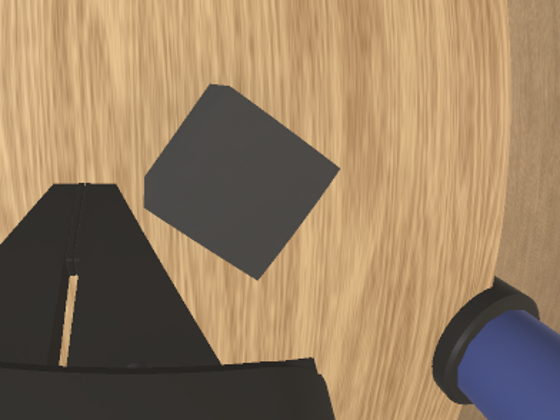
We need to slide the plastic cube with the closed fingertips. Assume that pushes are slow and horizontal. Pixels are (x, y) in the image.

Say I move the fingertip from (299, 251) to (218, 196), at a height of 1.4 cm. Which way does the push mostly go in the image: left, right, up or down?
left

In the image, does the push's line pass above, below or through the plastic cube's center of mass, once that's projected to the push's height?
Below it

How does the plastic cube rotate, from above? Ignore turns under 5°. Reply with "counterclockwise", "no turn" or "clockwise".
clockwise
